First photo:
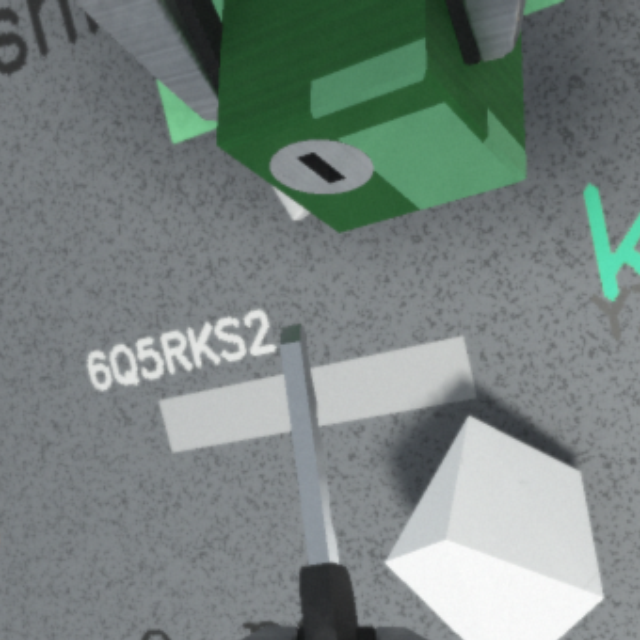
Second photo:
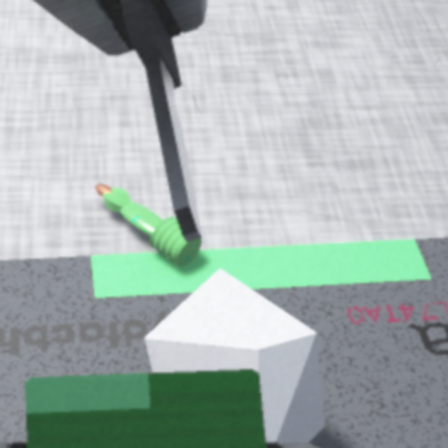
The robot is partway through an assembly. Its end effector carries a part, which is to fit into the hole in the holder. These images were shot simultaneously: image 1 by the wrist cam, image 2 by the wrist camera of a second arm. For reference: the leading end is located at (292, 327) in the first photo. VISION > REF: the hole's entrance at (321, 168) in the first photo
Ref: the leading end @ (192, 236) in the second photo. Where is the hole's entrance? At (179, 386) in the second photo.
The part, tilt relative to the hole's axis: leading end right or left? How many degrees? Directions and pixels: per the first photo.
left, 9 deg
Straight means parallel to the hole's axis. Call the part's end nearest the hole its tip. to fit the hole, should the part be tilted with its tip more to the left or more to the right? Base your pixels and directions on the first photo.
right
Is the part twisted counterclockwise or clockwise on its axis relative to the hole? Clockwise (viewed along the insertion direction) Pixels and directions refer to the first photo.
clockwise
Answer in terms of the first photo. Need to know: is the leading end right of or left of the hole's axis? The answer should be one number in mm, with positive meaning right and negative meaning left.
-3.2
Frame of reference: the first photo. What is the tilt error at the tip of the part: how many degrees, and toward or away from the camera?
4° toward the camera
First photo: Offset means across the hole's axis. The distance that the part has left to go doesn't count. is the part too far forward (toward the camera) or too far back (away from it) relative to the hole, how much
too far back, 1.4 mm
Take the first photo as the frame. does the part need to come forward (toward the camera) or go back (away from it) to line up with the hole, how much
forward, 1.4 mm
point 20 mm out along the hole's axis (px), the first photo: (319, 312)
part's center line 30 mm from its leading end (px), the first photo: (325, 567)
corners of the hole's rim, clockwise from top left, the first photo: (295, 157), (313, 151), (346, 178), (329, 183)
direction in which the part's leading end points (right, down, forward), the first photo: [-0.14, -0.97, 0.18]
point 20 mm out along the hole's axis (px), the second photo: (169, 249)
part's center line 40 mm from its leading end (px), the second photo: (147, 18)
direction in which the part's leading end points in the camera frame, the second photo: [0.16, 0.91, -0.39]
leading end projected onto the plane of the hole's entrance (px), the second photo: (204, 383)
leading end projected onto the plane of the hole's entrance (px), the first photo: (296, 172)
